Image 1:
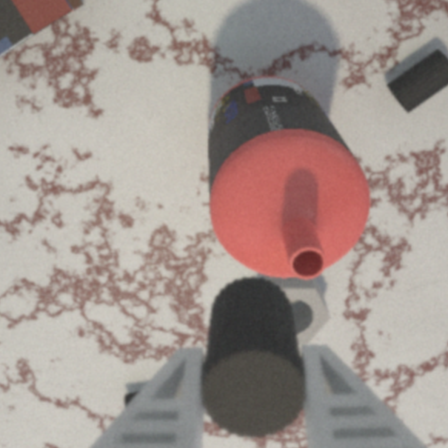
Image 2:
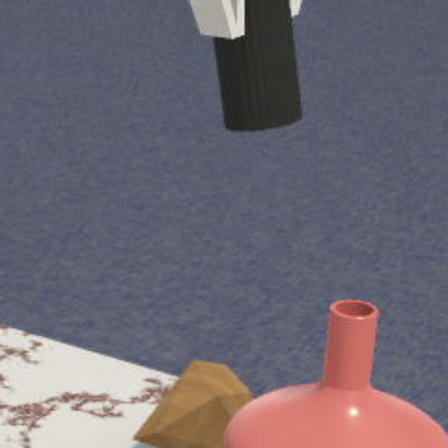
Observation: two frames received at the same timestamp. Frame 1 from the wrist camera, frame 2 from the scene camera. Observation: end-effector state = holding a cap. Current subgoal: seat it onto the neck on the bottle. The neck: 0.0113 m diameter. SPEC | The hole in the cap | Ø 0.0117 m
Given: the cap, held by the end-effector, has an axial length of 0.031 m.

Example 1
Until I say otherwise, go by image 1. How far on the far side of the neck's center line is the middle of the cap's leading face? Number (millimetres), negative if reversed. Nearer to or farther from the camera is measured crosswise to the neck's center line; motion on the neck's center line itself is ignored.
-20.5
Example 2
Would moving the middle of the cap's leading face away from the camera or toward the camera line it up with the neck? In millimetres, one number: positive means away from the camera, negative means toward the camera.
+20.5
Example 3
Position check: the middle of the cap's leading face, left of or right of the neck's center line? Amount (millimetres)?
left, 16.1 mm
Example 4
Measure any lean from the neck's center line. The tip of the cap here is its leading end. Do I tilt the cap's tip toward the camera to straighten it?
Yes.
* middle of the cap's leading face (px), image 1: (251, 314)
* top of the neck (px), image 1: (308, 263)
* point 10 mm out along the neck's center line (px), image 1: (313, 282)
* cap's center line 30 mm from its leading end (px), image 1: (253, 394)
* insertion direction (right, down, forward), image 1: [-0.04, -0.66, 0.75]
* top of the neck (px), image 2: (354, 308)
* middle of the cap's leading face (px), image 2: (263, 121)
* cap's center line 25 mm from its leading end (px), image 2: (249, 4)
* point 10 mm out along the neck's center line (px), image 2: (359, 269)
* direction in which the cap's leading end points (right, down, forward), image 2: [0.16, 0.90, 0.40]
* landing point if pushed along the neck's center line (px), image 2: (248, 313)
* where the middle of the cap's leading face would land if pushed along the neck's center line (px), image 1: (239, 215)
